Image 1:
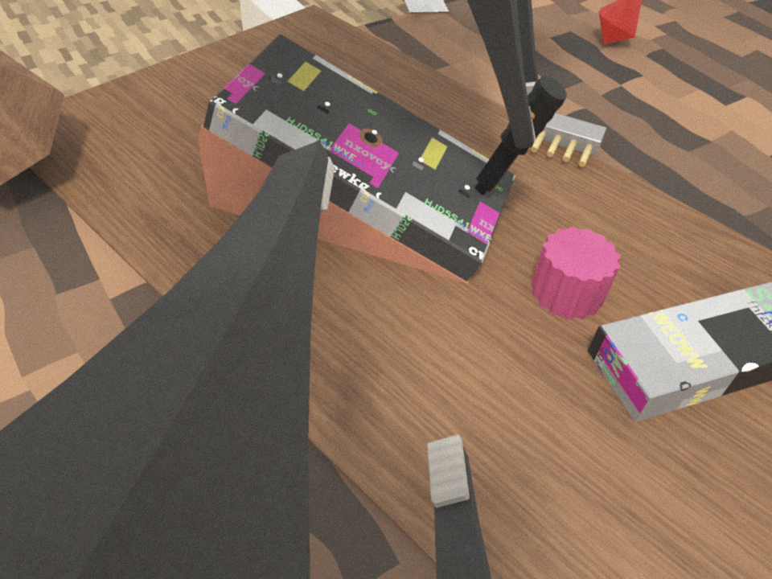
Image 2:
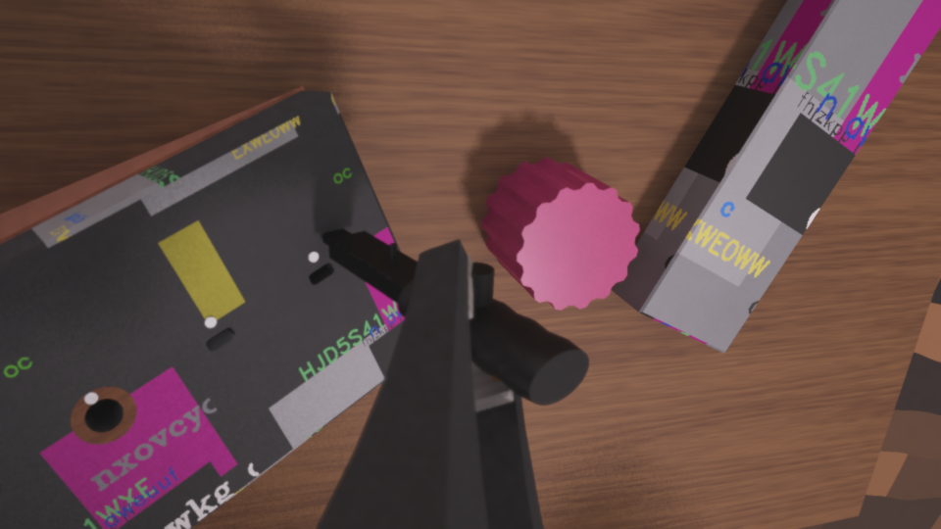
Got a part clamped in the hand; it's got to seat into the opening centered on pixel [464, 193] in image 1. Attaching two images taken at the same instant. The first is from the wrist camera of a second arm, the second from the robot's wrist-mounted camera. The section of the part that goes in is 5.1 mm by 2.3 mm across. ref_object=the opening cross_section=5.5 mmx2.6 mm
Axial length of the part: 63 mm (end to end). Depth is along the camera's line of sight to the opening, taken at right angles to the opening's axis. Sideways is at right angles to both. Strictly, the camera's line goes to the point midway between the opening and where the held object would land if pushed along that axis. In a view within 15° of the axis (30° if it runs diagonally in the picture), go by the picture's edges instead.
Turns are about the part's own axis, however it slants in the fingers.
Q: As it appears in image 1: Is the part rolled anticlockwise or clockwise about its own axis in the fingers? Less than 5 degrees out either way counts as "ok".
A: Clockwise
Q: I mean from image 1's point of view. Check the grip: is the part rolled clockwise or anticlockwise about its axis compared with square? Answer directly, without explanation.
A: Clockwise
